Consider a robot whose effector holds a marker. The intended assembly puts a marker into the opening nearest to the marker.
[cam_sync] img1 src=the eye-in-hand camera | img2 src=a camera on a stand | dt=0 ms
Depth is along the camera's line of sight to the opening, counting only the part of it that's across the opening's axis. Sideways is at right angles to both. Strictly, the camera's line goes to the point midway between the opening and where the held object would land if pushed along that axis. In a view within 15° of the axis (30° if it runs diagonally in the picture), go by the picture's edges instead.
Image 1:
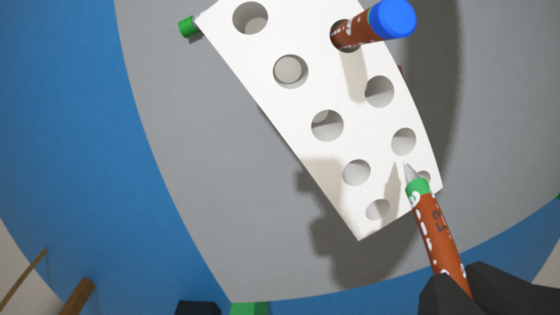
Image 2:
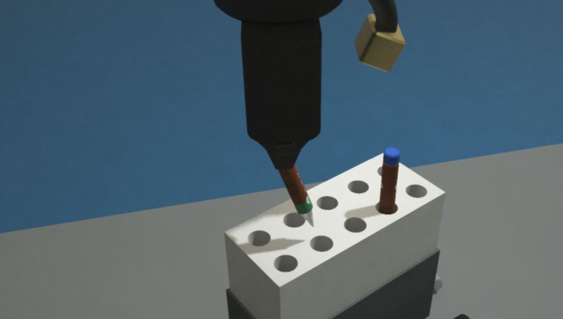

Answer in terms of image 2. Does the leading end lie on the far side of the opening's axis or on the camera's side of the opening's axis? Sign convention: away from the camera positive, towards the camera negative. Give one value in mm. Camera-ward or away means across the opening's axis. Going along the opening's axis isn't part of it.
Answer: 4.6

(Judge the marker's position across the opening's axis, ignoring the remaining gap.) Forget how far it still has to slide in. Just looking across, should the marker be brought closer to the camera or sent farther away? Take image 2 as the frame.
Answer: closer

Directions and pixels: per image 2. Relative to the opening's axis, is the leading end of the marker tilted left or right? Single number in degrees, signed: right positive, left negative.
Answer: 19

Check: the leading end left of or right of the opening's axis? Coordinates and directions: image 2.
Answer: Left

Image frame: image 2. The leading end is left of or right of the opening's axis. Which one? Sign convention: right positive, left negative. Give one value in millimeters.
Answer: -5.8

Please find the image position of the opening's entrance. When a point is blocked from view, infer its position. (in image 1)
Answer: [403, 142]

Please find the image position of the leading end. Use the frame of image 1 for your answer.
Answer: [403, 160]

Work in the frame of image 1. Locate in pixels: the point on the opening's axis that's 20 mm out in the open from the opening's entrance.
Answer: [423, 157]

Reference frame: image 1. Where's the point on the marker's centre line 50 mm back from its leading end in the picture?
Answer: [443, 255]

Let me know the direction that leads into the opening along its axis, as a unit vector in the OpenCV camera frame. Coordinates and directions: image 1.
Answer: [0.00, -0.39, 0.92]

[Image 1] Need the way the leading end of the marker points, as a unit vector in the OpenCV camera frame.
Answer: [0.02, -0.67, 0.74]

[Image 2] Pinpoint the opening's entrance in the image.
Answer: [321, 243]

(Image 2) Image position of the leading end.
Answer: [313, 226]

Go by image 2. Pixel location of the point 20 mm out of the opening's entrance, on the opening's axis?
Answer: [321, 221]

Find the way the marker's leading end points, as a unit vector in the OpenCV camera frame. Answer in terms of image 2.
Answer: [0.35, 0.77, 0.54]

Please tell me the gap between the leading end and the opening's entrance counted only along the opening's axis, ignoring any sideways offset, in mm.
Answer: 10.9 mm

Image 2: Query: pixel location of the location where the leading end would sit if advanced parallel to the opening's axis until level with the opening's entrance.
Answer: [313, 238]

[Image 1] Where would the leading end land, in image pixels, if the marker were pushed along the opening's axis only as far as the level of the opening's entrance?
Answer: [394, 151]

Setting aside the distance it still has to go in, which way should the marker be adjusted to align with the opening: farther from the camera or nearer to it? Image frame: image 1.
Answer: Farther

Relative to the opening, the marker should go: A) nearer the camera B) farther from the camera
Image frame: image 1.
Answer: B
